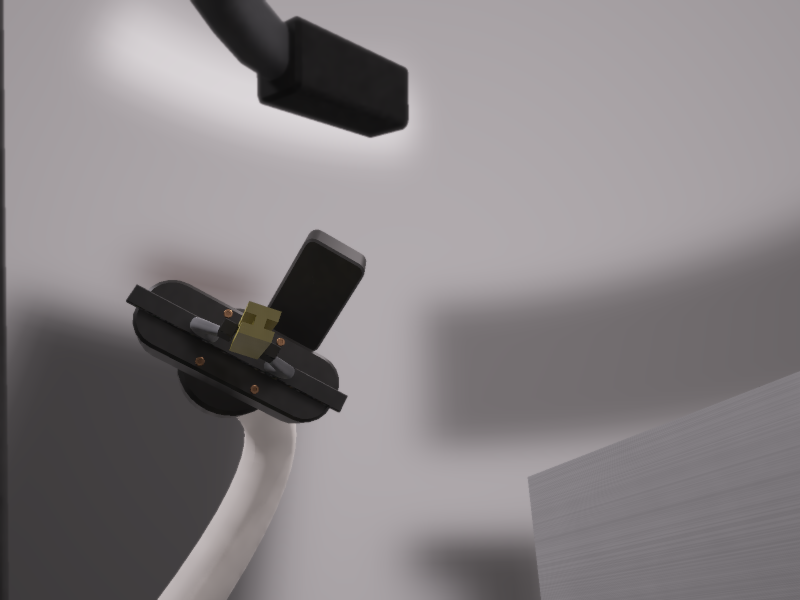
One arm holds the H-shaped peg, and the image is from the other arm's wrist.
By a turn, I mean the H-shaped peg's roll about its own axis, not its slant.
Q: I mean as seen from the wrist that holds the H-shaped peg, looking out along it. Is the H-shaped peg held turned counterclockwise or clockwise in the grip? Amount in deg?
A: clockwise, 10°
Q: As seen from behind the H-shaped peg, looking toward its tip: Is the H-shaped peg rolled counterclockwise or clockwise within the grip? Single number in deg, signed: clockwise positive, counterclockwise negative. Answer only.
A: 10
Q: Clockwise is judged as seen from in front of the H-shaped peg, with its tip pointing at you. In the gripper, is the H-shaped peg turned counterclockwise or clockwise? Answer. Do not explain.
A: counterclockwise
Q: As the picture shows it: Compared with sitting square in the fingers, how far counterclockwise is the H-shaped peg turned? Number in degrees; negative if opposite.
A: 10
